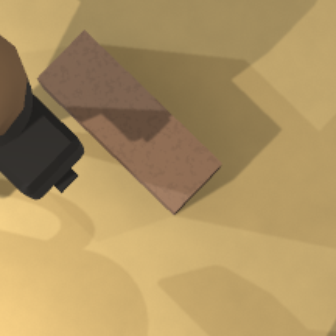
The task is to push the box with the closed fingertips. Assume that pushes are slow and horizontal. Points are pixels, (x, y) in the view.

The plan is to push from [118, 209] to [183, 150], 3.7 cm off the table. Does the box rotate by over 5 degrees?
Yes
